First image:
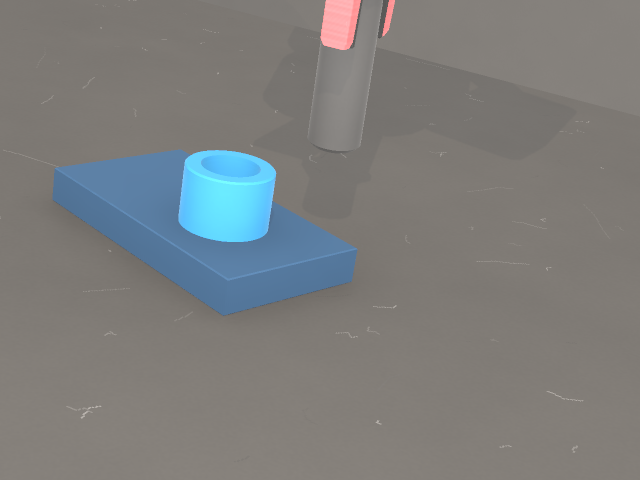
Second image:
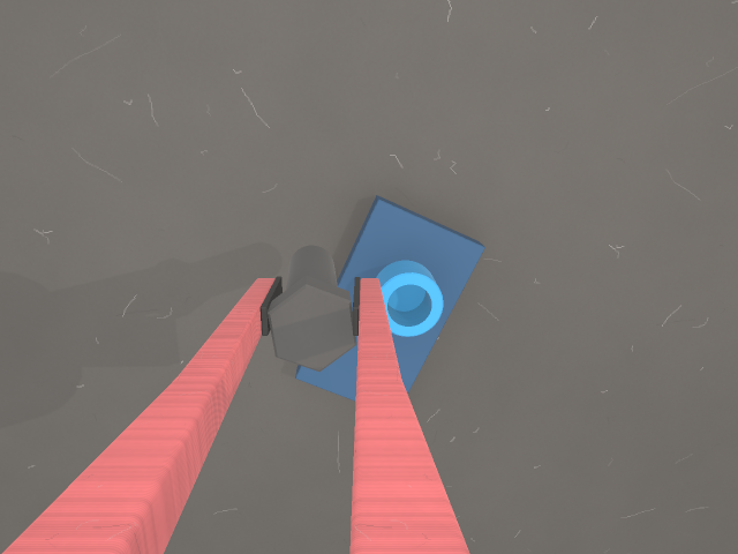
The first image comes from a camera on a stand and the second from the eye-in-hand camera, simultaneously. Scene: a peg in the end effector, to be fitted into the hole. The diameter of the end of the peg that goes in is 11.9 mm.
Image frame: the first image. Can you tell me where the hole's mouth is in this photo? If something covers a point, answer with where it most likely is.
x=230, y=165
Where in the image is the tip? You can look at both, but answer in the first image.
x=333, y=144
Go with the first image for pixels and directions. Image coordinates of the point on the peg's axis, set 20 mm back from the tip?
x=346, y=58
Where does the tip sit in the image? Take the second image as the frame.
x=311, y=266
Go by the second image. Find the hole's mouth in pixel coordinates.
x=409, y=305
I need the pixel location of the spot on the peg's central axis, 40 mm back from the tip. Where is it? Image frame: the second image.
x=312, y=322
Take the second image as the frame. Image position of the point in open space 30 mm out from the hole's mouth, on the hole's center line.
x=426, y=352
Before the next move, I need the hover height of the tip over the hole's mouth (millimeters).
1.0 mm
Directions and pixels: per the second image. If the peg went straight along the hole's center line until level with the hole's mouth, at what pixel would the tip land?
x=311, y=264
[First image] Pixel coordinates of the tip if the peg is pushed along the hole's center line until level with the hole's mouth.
x=332, y=149
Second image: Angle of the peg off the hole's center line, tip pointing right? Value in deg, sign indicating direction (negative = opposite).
-3
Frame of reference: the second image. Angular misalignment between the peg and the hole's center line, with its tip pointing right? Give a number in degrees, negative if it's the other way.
-3
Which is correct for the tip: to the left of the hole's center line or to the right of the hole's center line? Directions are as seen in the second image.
Left
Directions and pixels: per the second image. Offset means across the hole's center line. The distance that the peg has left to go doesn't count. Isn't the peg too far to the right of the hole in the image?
No
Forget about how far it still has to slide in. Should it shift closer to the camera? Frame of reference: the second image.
No
